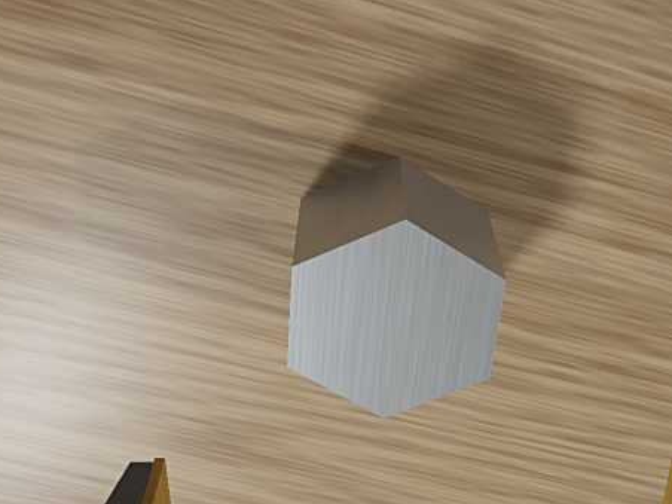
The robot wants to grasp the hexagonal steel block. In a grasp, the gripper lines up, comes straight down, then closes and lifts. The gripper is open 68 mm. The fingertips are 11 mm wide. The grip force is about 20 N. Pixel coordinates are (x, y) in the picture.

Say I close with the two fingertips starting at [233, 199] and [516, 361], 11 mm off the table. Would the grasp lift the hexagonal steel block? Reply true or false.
true
